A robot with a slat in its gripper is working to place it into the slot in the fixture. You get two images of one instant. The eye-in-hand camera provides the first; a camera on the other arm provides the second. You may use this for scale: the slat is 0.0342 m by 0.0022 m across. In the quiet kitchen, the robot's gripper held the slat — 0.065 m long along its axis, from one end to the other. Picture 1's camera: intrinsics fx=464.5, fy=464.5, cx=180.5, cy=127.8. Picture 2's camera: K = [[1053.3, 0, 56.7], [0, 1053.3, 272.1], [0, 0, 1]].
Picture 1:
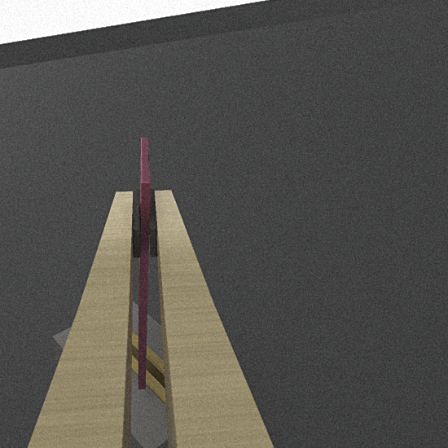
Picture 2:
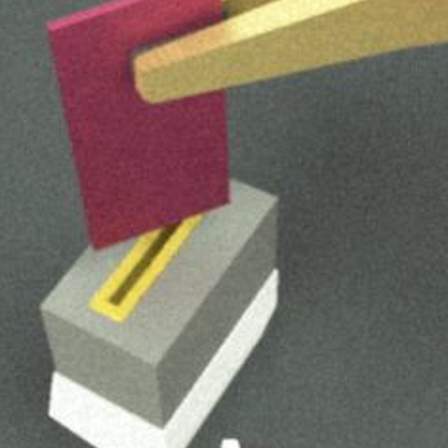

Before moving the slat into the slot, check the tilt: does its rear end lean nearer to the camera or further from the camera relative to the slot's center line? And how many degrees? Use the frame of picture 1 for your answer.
0 degrees
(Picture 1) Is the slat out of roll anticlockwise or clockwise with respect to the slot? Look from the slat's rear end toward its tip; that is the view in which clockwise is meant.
clockwise
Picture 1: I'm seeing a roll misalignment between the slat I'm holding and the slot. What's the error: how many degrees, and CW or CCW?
36° CW
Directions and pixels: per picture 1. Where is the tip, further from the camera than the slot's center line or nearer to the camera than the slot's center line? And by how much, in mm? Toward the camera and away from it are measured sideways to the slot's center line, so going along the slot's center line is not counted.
3.2 mm nearer
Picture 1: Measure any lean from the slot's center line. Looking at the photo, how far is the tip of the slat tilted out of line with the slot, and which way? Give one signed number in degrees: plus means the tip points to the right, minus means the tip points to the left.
-2°
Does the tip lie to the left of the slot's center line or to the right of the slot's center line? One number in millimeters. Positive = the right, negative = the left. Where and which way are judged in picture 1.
+1.6
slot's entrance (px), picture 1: [136, 352]
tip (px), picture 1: [141, 345]
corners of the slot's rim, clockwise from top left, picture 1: [104, 326], [111, 322], [174, 383], [166, 389]
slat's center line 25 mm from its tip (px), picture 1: [142, 279]
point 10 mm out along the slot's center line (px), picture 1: [136, 328]
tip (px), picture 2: [161, 225]
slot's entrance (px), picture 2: [152, 250]
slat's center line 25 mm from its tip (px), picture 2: [151, 149]
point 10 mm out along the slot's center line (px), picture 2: [150, 223]
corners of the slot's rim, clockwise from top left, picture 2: [185, 198], [196, 203], [117, 305], [107, 299]
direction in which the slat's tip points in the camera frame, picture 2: [0.16, 0.62, 0.77]
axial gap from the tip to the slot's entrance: 6.0 mm
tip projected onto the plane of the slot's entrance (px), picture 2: [162, 240]
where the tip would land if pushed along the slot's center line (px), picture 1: [142, 360]
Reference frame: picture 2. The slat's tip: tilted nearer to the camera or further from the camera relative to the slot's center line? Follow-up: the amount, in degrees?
2 degrees nearer
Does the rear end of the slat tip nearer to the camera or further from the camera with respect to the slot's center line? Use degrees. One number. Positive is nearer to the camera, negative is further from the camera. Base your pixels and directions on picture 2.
-2
